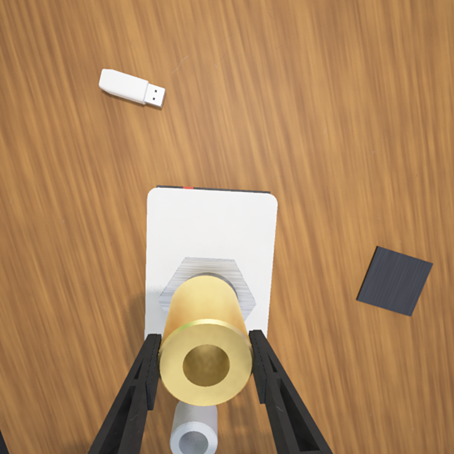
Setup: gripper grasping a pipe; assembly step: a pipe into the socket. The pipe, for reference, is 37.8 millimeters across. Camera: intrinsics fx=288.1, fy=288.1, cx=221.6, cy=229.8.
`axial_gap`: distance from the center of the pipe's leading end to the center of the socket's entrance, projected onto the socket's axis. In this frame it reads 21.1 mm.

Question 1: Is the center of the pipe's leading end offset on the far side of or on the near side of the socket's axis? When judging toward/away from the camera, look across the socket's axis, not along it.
near side

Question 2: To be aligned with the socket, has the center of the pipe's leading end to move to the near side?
no

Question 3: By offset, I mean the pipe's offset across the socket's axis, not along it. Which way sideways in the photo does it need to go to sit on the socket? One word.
right

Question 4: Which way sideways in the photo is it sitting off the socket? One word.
left

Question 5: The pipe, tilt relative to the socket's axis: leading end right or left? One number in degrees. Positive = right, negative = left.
-3

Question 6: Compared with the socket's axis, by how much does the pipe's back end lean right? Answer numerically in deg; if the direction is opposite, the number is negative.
3
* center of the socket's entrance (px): (207,302)
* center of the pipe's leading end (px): (204,308)
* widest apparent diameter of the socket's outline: 62 px
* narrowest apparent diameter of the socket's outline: 58 px
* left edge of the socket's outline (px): (176,300)
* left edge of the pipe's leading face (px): (170,306)
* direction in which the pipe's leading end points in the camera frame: [-0.07, -0.18, 0.98]
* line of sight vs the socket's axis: 22°
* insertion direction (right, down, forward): [-0.03, -0.14, 0.99]
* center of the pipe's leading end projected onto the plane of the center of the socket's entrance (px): (205,294)
